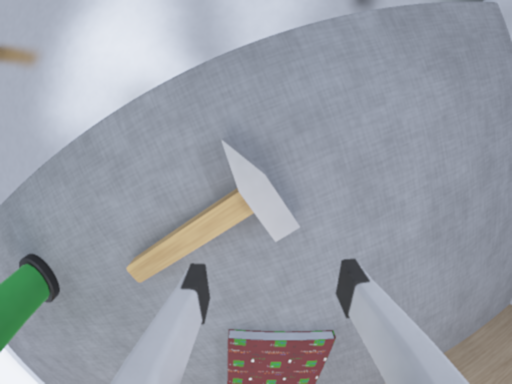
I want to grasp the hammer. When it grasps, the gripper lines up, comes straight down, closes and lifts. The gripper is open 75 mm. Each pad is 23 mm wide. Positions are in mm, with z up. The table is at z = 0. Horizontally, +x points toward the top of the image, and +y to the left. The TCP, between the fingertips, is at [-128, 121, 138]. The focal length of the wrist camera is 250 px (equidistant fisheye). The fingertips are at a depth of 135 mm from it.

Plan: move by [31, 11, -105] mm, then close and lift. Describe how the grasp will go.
The fingers miss it, and close on air.
